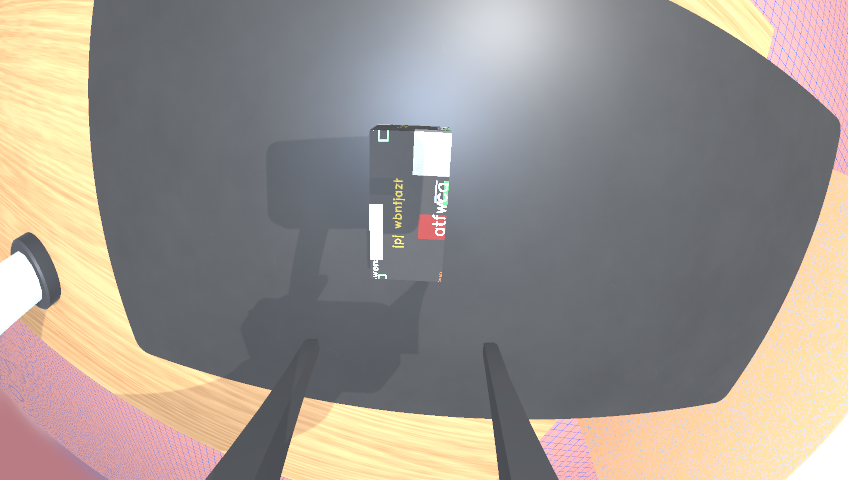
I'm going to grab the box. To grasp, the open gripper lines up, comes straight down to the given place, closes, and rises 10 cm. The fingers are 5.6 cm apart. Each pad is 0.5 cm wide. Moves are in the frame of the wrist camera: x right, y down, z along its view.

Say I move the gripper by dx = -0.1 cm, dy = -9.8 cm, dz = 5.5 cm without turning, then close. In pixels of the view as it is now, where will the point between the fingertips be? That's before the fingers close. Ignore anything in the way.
[405, 115]

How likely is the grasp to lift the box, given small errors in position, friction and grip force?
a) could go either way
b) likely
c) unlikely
c

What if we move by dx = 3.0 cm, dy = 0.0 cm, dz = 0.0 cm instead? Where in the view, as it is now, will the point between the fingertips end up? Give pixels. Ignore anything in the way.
[489, 346]

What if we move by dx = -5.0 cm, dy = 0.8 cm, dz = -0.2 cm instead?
[261, 361]

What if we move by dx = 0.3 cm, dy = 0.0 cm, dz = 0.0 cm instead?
[408, 347]

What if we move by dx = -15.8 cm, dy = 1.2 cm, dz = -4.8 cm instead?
[12, 357]

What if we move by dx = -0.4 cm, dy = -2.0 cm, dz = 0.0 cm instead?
[385, 289]

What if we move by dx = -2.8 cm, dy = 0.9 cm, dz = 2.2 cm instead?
[334, 349]
